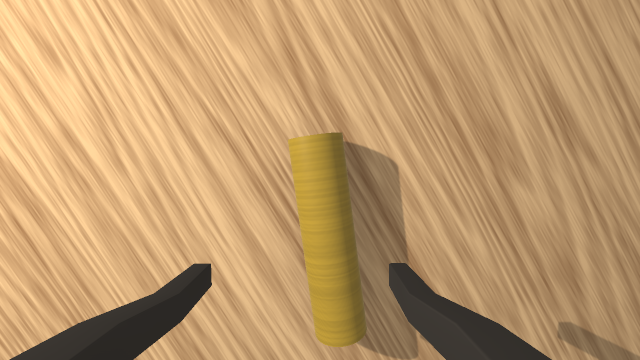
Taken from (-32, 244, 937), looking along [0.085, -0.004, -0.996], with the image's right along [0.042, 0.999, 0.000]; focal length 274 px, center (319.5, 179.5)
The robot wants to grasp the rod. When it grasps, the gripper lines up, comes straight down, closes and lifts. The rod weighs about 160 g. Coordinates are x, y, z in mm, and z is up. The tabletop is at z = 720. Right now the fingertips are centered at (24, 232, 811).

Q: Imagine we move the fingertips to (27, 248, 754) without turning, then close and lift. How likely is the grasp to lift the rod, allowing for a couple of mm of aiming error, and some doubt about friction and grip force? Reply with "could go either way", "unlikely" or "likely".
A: unlikely

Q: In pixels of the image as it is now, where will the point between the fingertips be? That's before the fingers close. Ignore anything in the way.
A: (330, 242)
